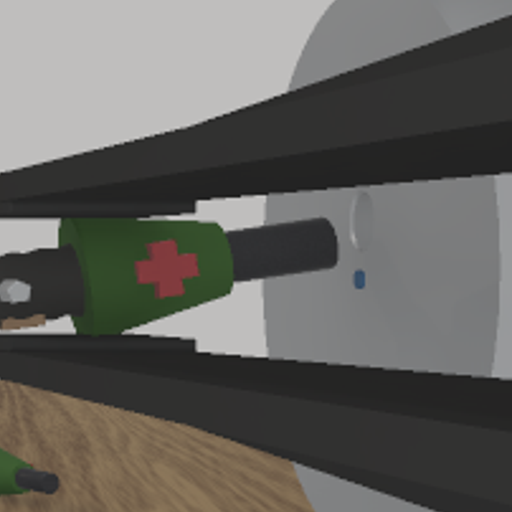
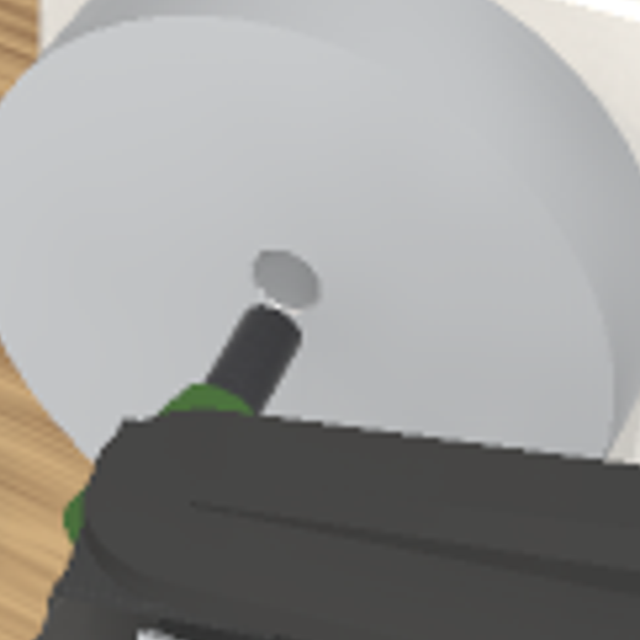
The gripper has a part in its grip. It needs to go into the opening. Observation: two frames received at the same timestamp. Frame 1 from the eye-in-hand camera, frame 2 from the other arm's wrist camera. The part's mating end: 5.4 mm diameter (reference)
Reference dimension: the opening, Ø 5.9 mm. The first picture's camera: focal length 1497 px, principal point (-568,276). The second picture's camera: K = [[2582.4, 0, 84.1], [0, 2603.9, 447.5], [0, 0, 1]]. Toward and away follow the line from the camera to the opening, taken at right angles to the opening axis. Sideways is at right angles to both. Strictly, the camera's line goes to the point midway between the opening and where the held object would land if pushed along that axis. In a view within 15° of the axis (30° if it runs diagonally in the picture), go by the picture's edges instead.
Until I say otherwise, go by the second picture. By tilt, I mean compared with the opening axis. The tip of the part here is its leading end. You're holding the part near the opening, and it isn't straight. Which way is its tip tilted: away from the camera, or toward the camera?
toward
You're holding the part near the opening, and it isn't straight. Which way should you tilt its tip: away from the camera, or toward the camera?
away
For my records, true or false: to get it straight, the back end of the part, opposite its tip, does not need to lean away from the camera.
True
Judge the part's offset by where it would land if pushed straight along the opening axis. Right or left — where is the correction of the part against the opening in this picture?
Left
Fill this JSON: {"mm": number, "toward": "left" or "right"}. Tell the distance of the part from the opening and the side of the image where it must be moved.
{"mm": 1, "toward": "left"}
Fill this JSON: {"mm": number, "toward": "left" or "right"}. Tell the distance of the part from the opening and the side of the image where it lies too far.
{"mm": 1, "toward": "right"}
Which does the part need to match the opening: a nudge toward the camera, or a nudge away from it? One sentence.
It needs a nudge toward the camera.
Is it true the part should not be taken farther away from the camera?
Yes
